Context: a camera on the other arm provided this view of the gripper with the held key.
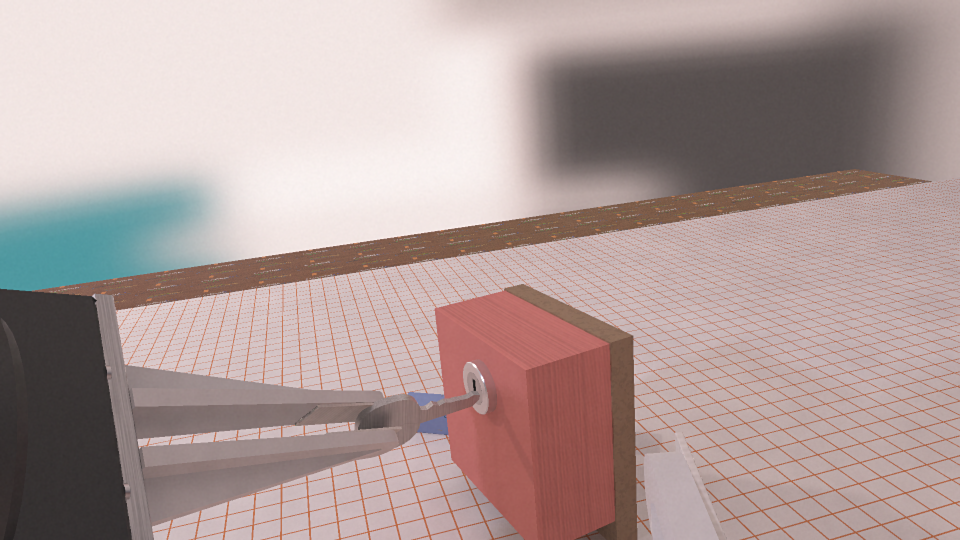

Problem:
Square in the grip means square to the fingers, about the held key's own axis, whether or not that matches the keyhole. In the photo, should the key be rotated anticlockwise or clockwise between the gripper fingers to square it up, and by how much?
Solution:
It should be rotated 24° clockwise between the fingers.

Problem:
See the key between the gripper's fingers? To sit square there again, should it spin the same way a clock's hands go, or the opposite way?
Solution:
It should spin the same way as a clock's hands, by 24°.

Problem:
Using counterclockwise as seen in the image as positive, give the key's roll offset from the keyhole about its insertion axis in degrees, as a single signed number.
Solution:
-20

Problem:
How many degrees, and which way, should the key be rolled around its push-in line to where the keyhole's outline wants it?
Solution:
20° counterclockwise.

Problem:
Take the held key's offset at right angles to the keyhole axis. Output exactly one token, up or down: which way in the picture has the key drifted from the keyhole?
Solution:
down

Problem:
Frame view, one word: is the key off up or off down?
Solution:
down

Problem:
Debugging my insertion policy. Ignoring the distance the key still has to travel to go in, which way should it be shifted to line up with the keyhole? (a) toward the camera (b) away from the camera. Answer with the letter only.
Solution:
b
